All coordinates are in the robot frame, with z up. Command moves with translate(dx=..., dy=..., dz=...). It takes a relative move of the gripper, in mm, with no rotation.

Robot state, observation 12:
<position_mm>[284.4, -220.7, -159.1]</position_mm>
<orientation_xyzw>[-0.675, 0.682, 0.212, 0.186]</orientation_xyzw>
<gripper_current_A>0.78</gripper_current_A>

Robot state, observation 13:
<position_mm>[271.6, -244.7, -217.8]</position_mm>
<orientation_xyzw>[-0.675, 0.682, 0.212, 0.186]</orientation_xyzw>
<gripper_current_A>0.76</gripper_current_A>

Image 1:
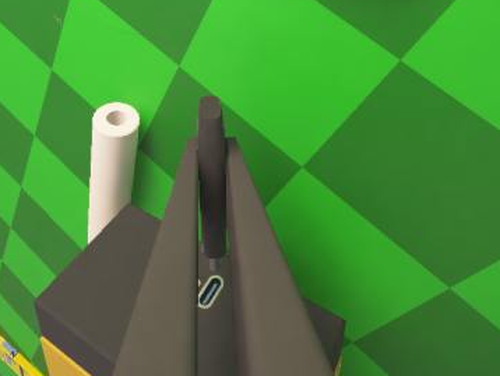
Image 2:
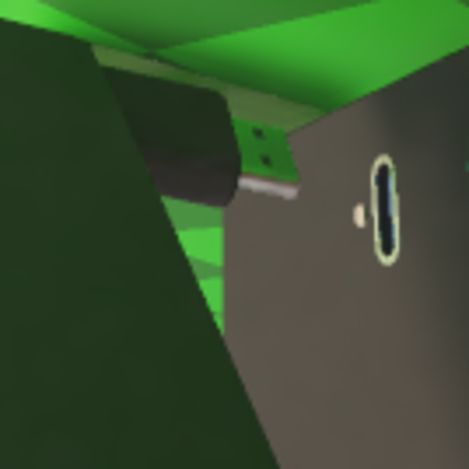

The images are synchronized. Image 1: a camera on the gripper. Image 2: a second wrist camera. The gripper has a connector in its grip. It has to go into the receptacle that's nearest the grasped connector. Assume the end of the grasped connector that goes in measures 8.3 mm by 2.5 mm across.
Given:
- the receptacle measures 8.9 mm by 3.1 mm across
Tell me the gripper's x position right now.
271.6 mm

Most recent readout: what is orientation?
[-0.675, 0.682, 0.212, 0.186]
